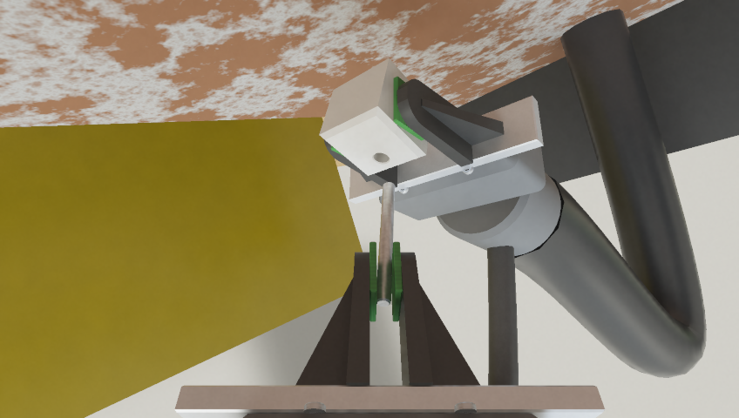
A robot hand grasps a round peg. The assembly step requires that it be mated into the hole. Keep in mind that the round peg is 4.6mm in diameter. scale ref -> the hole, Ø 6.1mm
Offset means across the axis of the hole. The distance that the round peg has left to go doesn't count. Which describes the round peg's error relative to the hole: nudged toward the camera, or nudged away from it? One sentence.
It's nudged away from the camera.
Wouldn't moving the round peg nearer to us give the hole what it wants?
Yes
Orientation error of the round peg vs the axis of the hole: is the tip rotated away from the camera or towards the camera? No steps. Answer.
away
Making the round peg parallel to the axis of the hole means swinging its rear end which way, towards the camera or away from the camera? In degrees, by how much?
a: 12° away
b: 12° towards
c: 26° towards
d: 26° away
a
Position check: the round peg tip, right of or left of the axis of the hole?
right
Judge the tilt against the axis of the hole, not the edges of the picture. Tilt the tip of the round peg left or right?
Right
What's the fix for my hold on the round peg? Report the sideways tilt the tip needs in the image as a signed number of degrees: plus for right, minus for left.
5°
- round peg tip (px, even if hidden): (388, 185)
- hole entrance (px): (381, 158)
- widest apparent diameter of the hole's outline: 16 px
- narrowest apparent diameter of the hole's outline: 10 px
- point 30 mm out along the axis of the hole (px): (366, 225)
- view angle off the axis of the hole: 53°
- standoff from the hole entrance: 9.9 mm
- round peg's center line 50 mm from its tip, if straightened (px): (364, 313)
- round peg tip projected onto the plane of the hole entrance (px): (392, 164)
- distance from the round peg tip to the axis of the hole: 5.6 mm
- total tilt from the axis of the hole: 13°
